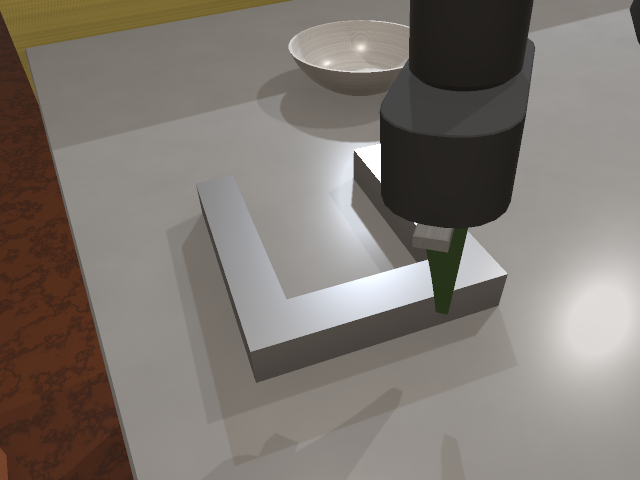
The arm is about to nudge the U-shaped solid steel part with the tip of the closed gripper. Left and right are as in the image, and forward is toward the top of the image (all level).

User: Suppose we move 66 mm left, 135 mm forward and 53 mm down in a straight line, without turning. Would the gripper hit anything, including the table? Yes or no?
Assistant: Yes
